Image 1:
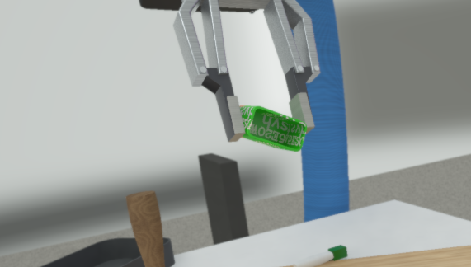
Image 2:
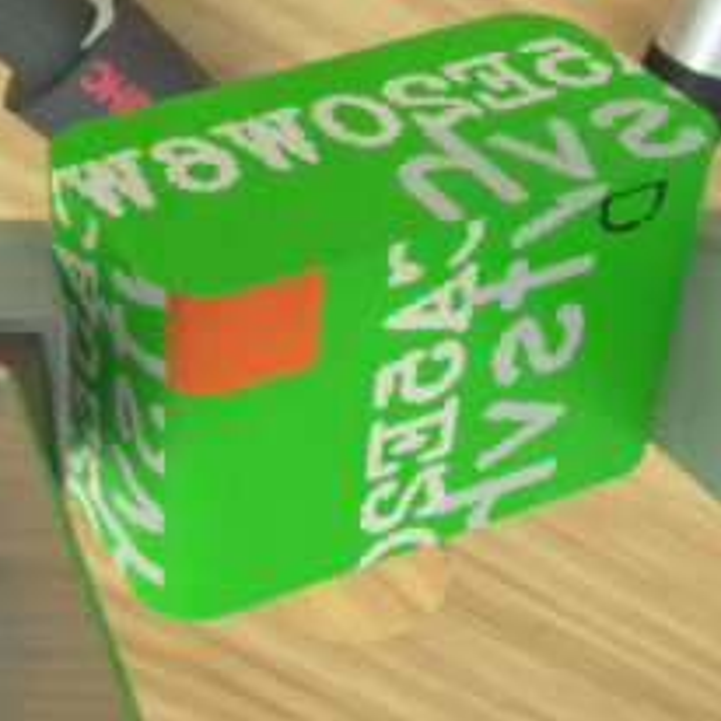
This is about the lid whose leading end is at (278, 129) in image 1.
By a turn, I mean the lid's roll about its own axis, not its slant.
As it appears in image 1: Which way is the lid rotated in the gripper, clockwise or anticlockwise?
Clockwise
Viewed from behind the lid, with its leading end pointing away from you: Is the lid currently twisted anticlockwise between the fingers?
Yes
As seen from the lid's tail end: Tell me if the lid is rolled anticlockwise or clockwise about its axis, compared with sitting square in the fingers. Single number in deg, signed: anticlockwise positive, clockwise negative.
22
